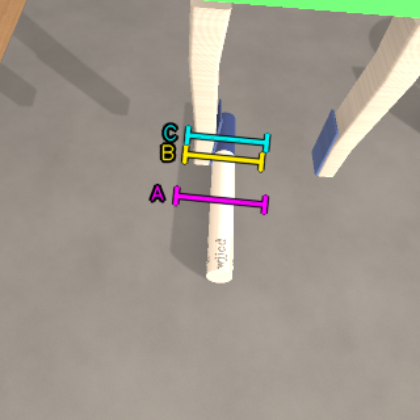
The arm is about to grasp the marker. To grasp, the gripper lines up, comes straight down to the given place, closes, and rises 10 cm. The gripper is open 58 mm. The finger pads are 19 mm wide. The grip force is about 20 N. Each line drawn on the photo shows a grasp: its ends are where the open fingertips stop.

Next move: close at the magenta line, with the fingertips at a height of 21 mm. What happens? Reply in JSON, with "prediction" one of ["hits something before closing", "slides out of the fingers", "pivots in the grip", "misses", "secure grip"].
{"prediction": "misses"}
